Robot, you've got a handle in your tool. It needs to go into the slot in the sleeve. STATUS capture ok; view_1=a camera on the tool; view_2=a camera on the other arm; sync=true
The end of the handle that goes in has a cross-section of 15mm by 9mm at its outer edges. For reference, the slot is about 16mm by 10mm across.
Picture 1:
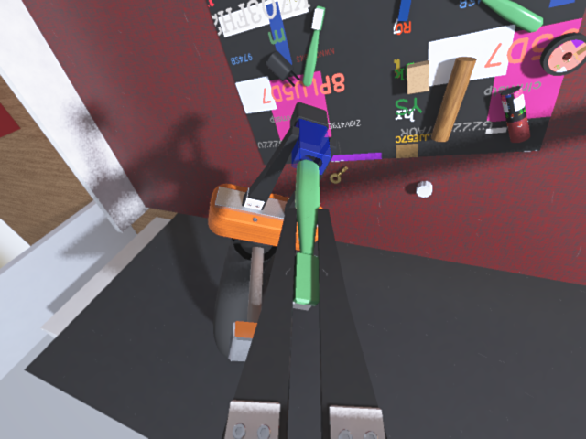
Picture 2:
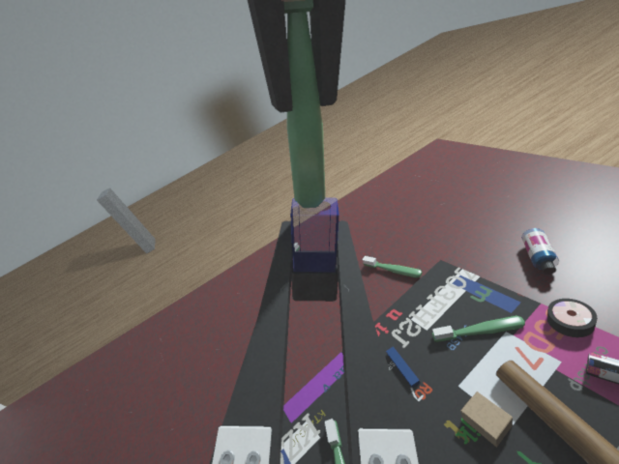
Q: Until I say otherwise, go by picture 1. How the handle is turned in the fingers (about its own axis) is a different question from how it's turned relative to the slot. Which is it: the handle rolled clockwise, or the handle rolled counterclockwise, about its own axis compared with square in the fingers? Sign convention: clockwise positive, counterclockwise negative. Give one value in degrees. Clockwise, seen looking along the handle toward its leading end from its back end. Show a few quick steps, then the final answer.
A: Across its leading end, its midline runs from (301,161) to (314,165)
Square in the fingers, that would run from (301,163) to (314,163)
So it's rolled about 18° clockwise
So: +18

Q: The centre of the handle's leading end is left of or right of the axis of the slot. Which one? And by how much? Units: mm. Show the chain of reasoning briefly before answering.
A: Leading end at (307,163), slot at (311,162)
Gap along the axis ≈ 0.9 mm
Pushed straight in, it lands at (307,162)
Its miss has a component of 3.3 px left
Scale that way ≈ 1.47 px/mm
Offset = 3.3 / 1.47 = 2.2 mm
So: left, 2.2 mm

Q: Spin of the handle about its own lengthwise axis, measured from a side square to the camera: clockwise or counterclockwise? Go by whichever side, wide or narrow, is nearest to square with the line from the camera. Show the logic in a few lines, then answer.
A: Across its leading end, its midline runs from (301,161) to (314,165)
Square to the camera, that would run from (301,163) to (314,163)
So it's rolled about 18° clockwise
So: clockwise

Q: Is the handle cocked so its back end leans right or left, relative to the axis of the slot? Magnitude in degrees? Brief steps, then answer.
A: Leading end at (307,163)
50 mm back along its center line: (307,218)
If it were straight, that would be at (311,220)
The difference has a component of 3.8 px left
At about 1.77 px/mm, that's 3.8 / 1.77 = 2.1 mm
Its back end leans asin(2.1 / 50) = 2° that way, so its leading end points right
So: left, 2 degrees

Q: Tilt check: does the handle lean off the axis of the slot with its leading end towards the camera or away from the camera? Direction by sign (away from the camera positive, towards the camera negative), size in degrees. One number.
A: +2

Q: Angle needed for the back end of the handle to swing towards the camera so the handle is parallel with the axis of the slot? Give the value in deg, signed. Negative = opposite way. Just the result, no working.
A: -2
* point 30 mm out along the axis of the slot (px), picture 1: (313,193)
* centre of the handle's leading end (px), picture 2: (310,205)
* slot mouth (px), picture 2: (314,205)
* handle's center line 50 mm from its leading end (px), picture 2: (302,92)
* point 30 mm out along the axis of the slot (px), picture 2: (314,145)
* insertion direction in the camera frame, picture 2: [0.02, 0.81, 0.58]
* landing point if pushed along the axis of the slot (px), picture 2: (310,206)
